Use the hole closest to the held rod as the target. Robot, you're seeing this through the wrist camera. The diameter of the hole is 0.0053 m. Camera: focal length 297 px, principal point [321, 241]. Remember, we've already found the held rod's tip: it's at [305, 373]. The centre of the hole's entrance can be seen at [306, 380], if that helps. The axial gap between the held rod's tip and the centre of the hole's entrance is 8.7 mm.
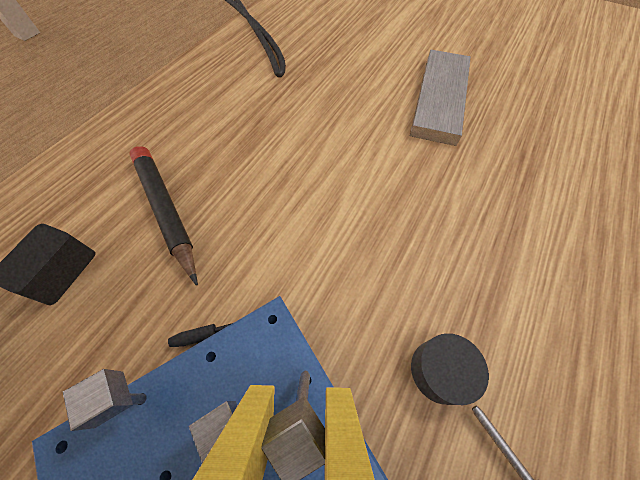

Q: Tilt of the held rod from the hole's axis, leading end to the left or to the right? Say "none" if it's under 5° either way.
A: none
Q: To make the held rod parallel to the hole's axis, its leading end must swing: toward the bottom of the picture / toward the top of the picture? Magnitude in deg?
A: Down, 28°
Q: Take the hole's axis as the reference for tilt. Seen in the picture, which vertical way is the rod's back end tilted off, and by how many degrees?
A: Down, 28°
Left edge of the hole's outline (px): [301, 380]
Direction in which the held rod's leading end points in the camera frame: [0.01, 0.01, 1.00]
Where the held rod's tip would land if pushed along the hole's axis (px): [306, 375]
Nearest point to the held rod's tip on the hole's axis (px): [305, 379]
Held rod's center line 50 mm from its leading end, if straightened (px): [299, 362]
